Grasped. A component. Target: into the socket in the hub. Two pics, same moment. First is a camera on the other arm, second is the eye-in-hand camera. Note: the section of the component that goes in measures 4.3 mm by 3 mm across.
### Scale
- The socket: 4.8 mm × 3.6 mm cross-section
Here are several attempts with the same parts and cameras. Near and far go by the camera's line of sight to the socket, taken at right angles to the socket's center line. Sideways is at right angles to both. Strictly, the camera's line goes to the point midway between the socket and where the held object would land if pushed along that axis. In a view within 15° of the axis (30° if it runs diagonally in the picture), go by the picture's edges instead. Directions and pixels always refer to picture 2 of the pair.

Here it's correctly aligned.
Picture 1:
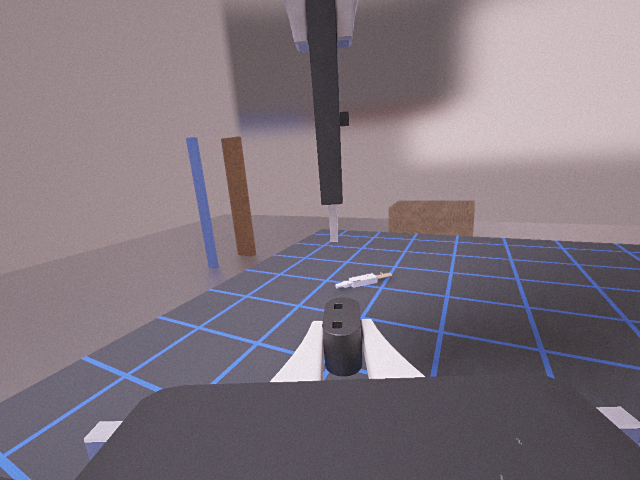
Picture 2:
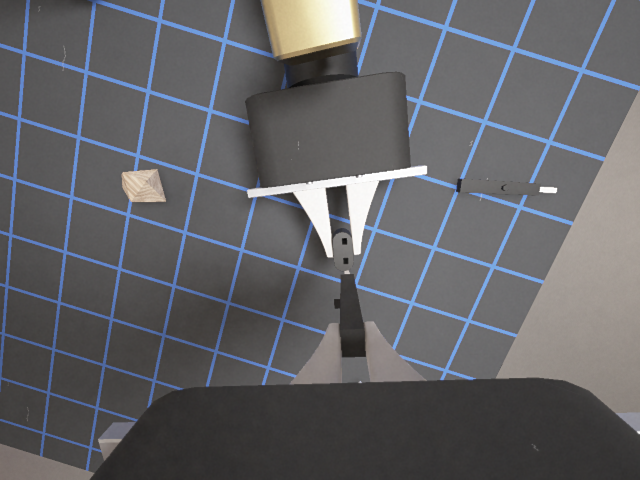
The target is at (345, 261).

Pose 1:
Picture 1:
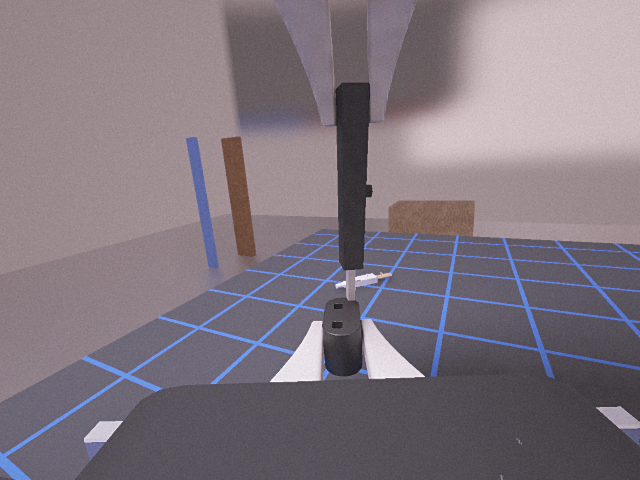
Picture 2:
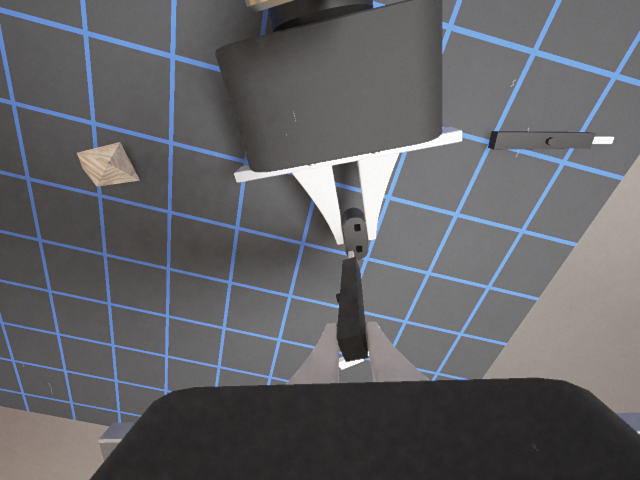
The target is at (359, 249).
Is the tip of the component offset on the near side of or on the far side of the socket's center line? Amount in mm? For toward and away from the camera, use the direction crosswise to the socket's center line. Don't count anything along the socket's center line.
far side, 1.1 mm

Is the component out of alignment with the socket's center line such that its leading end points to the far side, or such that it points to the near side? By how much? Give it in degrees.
far side, 2.9 degrees
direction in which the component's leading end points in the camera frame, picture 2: [0.09, -0.41, 0.91]

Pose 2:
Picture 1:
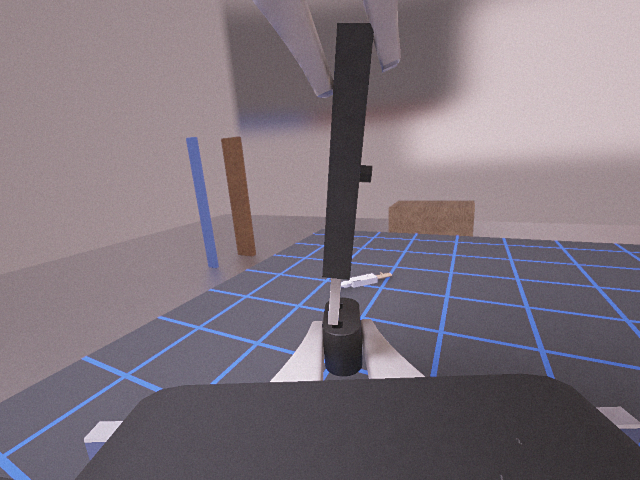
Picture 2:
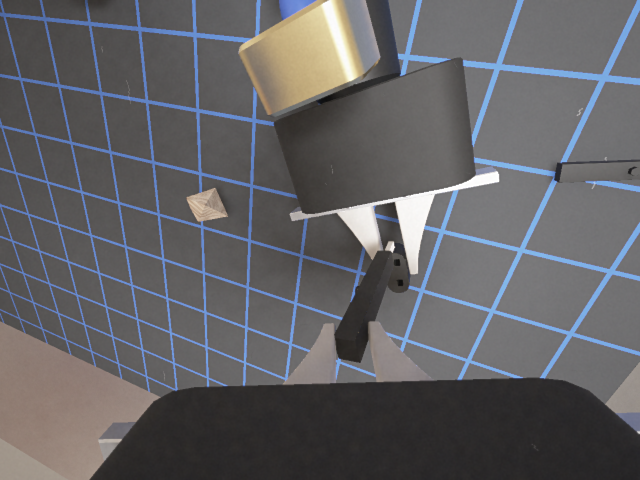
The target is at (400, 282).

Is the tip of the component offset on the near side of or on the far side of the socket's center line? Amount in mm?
near side, 31.5 mm

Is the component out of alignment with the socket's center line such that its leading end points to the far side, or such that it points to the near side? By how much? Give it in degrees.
near side, 8.8 degrees
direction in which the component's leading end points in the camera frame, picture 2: [0.40, -0.49, 0.77]

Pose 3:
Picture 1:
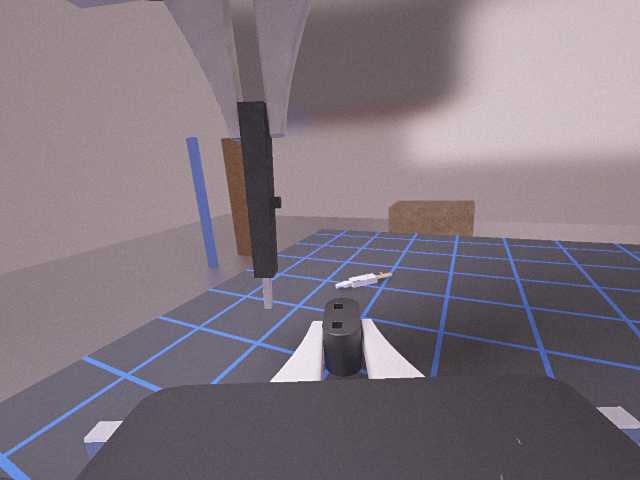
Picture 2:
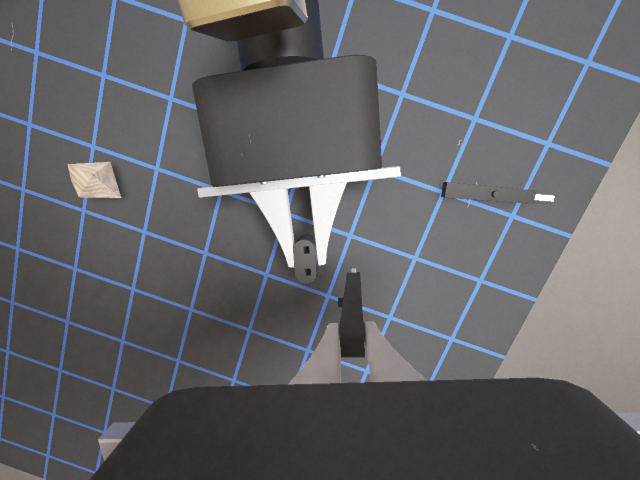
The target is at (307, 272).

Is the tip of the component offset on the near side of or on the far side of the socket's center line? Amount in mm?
near side, 4.9 mm

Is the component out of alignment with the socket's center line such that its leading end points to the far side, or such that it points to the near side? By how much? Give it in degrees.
near side, 1.1 degrees
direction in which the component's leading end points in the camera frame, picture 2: [0.12, -0.24, 0.96]

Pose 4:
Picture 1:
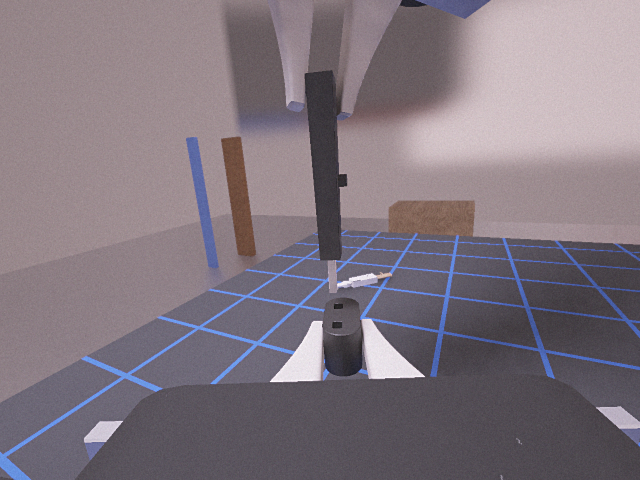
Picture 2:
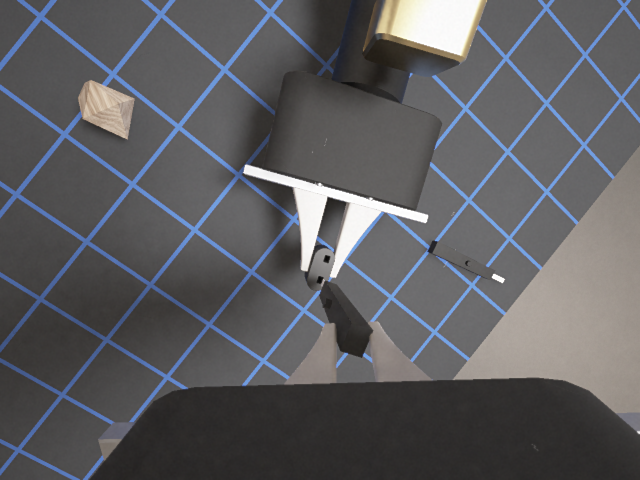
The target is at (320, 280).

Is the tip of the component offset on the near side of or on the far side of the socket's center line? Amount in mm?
far side, 1.0 mm

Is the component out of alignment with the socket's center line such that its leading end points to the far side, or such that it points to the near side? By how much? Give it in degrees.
0.0 degrees
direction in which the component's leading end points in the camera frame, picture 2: [-0.14, -0.13, 0.98]
